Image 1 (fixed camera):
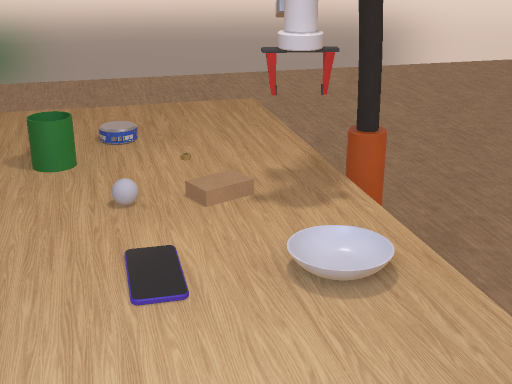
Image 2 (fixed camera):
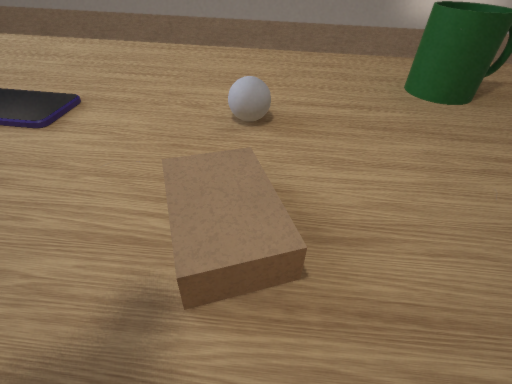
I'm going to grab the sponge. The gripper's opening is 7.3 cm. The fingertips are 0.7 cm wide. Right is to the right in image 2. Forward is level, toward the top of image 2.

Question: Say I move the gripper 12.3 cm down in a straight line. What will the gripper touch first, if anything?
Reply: Nothing
